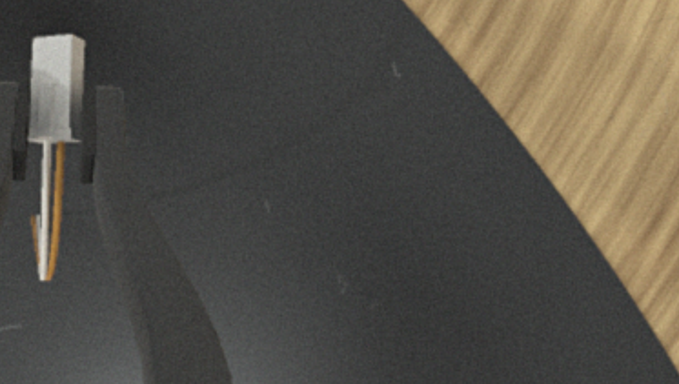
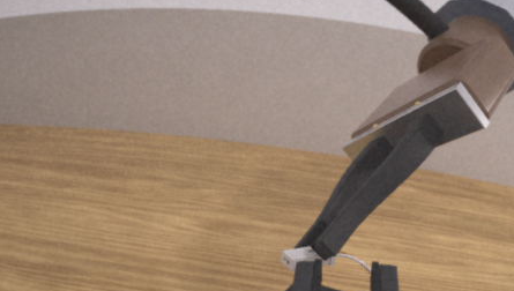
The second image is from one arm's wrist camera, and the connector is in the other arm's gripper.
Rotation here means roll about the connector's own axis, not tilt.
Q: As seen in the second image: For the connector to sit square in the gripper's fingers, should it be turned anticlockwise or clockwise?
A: Anticlockwise
